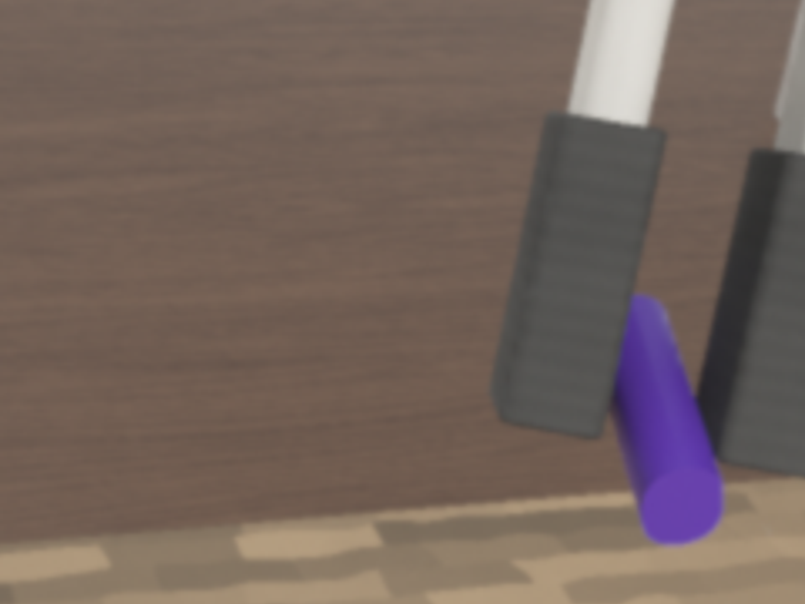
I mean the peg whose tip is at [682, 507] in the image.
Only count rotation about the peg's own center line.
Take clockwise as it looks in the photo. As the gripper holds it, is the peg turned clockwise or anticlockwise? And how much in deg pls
Anticlockwise, 12°

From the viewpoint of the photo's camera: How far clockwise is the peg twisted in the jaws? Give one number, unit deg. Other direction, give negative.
-12

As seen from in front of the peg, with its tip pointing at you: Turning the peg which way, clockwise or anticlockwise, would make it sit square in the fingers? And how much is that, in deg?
Clockwise, 12°
